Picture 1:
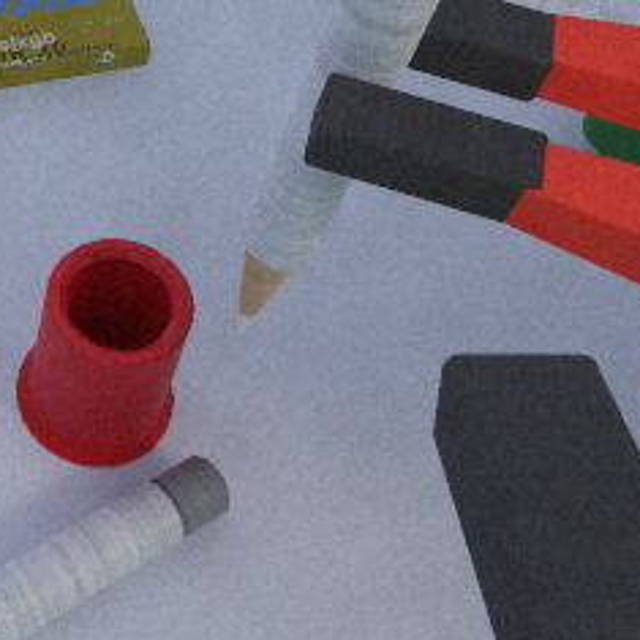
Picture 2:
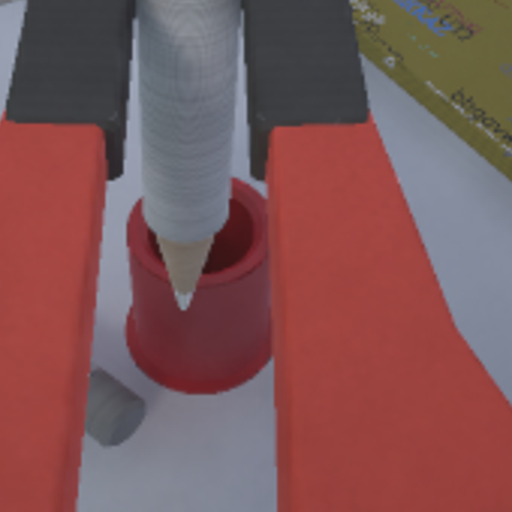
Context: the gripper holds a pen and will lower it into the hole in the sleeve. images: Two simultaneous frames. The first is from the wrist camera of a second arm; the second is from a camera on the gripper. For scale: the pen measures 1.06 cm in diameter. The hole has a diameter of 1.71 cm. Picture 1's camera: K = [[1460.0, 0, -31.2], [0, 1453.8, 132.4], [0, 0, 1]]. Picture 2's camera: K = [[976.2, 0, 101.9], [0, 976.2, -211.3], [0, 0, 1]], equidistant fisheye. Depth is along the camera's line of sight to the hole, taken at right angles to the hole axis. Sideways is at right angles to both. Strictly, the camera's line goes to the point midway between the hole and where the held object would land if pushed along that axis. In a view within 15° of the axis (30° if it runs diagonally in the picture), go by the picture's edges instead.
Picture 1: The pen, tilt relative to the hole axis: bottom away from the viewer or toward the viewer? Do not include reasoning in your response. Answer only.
toward
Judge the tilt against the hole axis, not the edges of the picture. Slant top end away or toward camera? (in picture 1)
toward
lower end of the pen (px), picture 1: (238, 329)
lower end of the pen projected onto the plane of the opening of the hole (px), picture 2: (184, 324)
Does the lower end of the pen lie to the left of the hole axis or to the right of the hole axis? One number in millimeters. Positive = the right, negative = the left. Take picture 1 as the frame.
+18.7
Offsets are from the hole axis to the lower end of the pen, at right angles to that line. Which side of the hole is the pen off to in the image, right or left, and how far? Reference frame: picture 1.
Right, 18.7 mm
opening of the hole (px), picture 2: (201, 226)
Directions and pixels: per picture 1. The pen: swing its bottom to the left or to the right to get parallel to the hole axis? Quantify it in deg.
right, 1°
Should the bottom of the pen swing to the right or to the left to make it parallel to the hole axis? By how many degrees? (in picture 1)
right, 1°
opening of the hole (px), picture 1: (120, 299)
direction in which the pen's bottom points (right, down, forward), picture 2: [0.05, 0.88, 0.48]
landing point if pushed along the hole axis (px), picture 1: (231, 345)
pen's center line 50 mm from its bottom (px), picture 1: (330, 125)
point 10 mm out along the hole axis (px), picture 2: (200, 187)
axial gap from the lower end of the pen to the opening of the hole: 5.0 mm
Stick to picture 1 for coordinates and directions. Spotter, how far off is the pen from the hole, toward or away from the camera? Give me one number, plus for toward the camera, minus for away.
+1.3 mm
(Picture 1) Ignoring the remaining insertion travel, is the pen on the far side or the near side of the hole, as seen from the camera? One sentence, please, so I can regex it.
It is on the near side.
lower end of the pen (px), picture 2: (183, 307)
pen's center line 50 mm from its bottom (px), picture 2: (188, 65)
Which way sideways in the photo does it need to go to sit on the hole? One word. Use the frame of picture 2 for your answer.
right
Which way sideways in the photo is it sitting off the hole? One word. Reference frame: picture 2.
left
